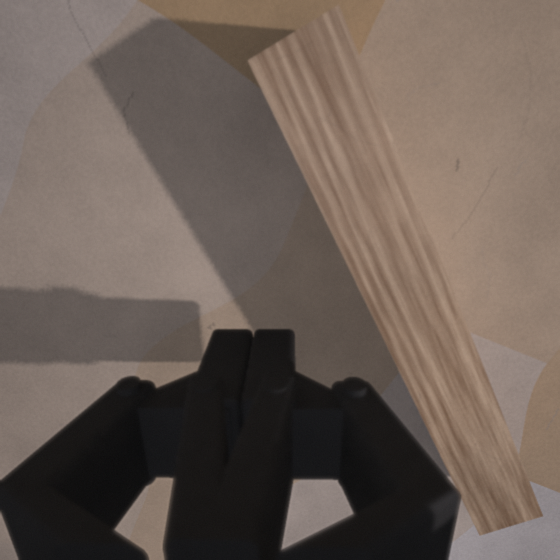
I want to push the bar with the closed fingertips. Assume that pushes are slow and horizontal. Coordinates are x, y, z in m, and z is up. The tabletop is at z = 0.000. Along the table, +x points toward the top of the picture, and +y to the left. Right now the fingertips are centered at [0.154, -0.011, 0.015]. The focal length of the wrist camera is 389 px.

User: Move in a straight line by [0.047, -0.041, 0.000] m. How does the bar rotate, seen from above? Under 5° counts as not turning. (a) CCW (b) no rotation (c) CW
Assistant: c
